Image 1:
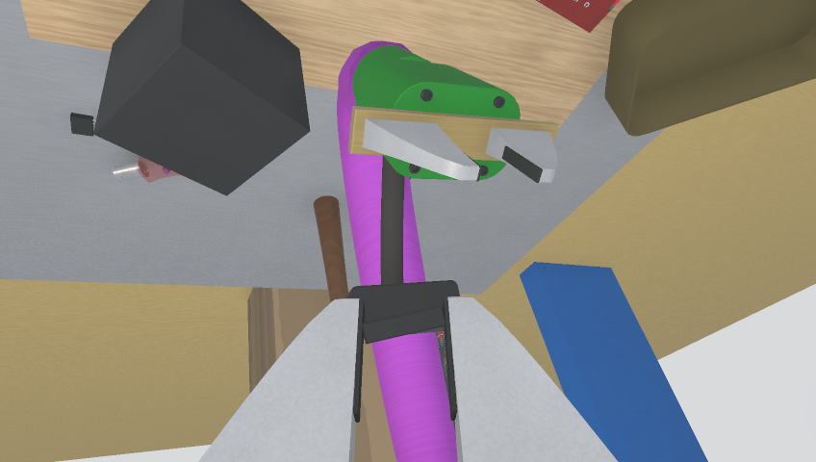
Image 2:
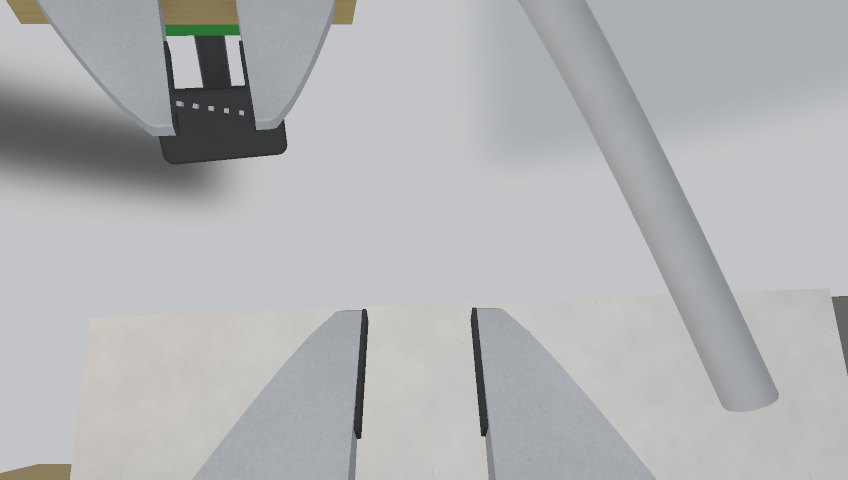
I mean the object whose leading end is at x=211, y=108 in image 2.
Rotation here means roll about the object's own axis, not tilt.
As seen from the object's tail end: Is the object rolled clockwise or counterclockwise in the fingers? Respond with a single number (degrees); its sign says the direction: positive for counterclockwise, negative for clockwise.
12

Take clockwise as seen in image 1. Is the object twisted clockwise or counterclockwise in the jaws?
Counterclockwise

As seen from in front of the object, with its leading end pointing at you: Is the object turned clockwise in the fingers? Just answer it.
Yes
